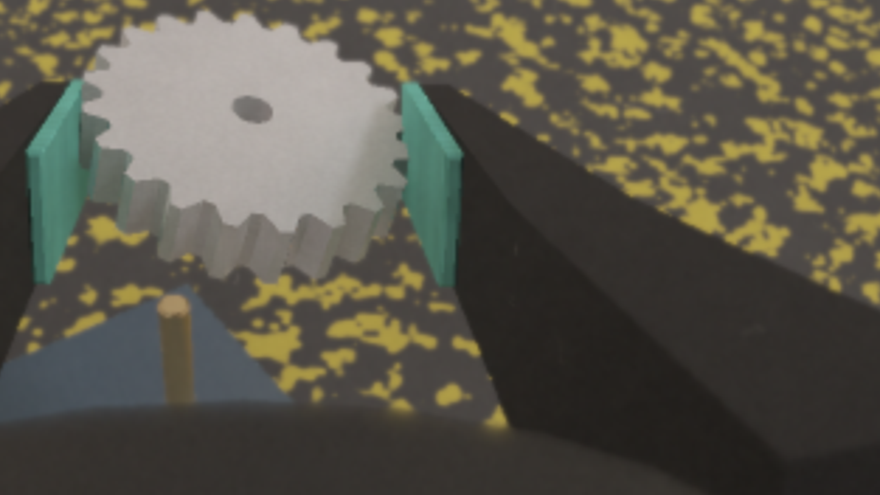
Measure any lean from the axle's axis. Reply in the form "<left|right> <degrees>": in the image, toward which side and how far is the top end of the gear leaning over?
right 11
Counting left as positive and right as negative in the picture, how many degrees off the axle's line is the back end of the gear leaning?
-11°
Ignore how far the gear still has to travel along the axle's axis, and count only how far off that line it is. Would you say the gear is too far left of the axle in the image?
No
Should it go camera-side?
No.
